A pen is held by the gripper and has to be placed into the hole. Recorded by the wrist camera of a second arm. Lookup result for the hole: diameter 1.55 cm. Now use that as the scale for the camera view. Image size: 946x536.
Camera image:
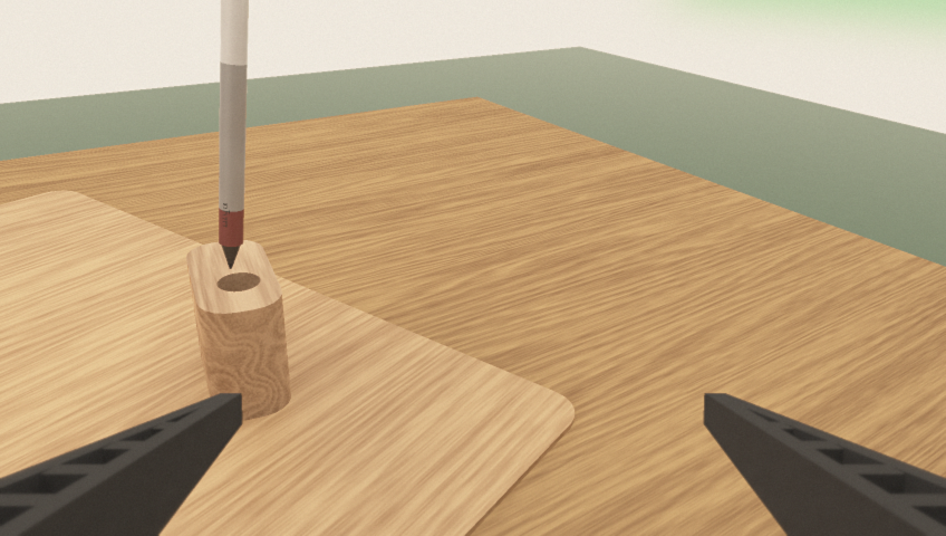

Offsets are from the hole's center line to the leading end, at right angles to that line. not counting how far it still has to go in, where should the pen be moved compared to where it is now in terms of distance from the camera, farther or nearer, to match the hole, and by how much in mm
farther, 9.4 mm

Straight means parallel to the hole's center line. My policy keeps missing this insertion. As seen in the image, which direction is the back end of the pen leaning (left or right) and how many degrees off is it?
Right, 6.8 degrees

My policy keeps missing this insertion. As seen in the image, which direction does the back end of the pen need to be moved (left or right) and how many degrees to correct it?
Left, 6.8 degrees

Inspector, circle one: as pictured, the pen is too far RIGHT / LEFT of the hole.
Left
